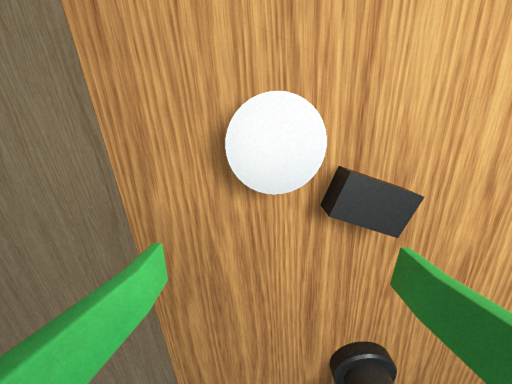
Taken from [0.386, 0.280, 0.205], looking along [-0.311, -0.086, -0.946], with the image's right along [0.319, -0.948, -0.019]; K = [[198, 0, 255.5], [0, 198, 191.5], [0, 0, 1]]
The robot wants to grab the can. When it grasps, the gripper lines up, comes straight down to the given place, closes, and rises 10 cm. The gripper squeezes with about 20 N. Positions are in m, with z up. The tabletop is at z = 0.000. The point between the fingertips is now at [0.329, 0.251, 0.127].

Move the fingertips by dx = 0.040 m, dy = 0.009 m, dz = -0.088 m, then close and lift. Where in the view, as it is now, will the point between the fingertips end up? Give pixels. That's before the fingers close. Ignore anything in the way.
[276, 152]

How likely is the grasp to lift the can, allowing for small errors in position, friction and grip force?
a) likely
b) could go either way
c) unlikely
c

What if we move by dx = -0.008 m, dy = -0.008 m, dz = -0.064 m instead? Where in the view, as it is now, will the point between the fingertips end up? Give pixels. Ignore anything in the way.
[276, 221]

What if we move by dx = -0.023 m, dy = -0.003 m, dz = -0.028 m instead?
[266, 265]
